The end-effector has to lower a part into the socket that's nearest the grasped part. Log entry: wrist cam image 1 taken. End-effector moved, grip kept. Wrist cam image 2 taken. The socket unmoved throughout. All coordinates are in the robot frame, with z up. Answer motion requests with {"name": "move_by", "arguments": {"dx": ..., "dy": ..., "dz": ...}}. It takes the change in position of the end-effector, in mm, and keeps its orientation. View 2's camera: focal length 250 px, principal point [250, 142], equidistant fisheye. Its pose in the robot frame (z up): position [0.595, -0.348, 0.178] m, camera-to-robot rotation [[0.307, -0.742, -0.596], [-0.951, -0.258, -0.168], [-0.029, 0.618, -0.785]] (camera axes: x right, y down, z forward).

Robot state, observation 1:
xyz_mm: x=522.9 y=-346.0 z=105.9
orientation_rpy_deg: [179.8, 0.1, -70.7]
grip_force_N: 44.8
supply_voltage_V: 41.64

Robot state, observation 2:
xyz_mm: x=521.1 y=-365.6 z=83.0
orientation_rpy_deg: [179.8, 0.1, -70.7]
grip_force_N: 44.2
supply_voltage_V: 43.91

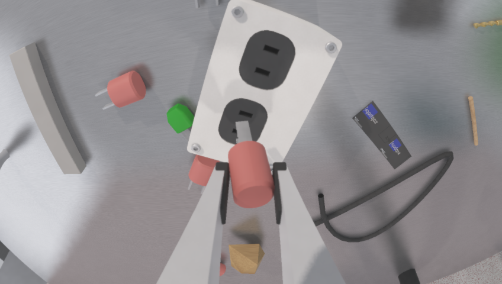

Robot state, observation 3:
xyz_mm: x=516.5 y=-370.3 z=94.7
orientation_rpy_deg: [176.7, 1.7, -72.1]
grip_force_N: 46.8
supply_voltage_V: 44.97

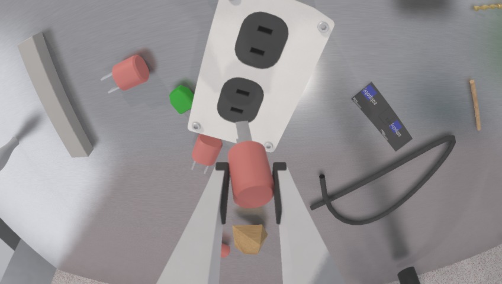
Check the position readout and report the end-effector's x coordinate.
516.5

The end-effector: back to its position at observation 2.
{"name": "move_by", "arguments": {"dx": 4.6, "dy": 4.7, "dz": -11.7}}

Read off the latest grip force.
46.8 N
